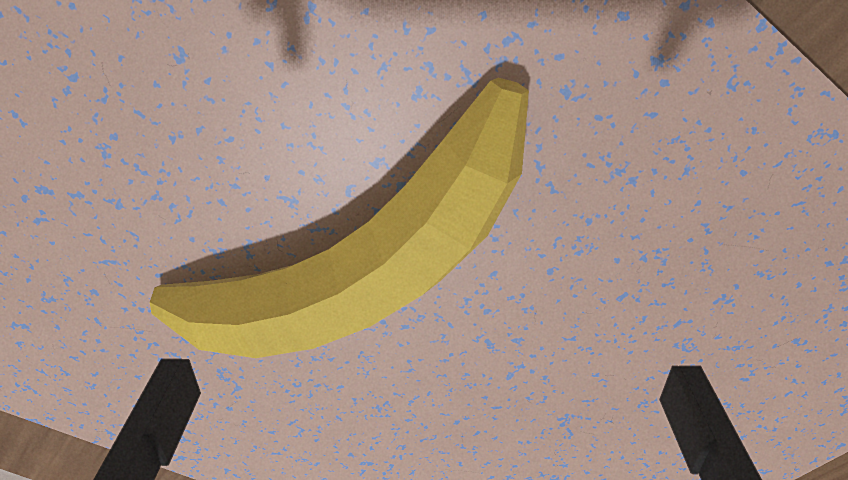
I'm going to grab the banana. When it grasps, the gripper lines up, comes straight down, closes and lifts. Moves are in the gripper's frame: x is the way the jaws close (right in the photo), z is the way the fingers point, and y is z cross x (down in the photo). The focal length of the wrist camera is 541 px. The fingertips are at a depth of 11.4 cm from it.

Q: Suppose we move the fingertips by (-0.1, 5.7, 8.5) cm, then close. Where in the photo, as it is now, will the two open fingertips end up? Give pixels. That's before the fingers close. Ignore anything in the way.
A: (305, 309) and (552, 312)

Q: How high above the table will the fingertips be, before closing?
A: 0.5 cm

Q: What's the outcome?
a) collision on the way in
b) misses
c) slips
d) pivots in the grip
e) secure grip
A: a

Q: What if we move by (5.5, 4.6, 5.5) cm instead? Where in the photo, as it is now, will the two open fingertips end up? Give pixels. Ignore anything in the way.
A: (445, 344) and (735, 347)

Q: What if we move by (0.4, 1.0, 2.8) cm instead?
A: (258, 322) and (633, 326)

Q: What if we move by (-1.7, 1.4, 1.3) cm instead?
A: (159, 372) and (562, 377)

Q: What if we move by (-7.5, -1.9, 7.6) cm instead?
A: (28, 141) and (347, 143)
